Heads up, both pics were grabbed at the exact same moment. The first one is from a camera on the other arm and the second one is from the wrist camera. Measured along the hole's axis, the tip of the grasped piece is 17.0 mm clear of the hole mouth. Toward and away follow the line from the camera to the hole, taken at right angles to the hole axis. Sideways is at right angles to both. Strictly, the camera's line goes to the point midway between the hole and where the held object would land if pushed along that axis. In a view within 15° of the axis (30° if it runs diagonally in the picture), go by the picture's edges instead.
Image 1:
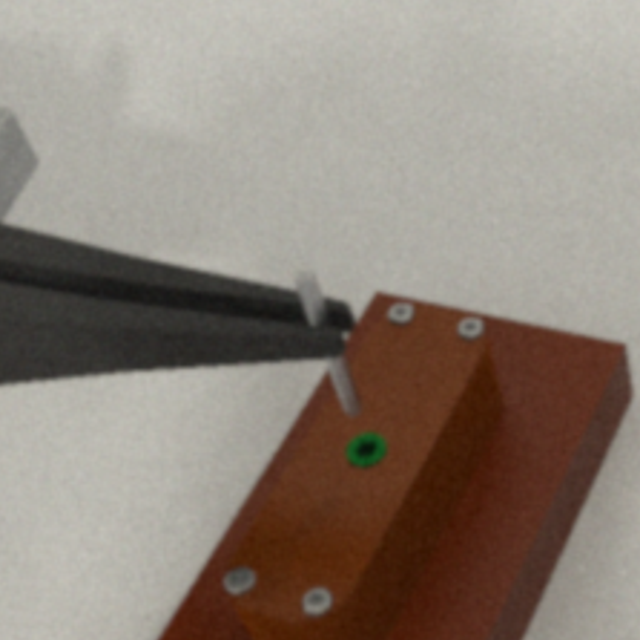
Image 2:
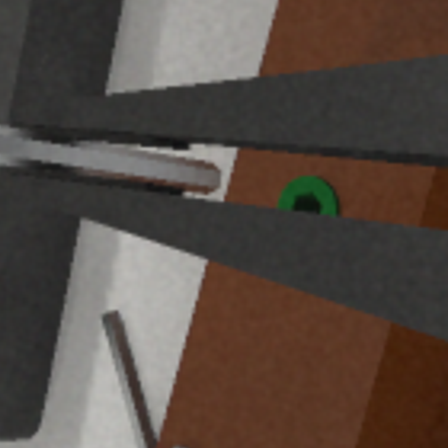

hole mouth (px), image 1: (366, 448)
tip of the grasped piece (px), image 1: (354, 410)
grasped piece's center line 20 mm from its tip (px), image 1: (331, 349)
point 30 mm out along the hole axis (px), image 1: (333, 362)
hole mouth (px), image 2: (305, 210)
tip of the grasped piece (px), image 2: (210, 178)
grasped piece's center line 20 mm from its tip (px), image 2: (98, 160)
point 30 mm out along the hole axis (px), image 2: (151, 188)
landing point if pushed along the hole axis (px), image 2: (293, 191)
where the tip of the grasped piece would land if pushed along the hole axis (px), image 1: (372, 457)

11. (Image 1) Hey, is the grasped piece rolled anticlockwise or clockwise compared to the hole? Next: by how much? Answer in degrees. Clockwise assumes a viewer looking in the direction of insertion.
10° anticlockwise

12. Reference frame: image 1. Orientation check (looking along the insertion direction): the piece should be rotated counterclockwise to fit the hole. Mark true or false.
False

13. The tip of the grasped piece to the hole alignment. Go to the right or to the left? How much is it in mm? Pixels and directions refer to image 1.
1 mm left

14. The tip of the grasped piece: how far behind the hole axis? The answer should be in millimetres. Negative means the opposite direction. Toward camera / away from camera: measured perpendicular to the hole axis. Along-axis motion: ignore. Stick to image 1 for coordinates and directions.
-3

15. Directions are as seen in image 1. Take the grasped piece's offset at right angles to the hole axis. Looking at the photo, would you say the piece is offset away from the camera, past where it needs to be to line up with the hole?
No
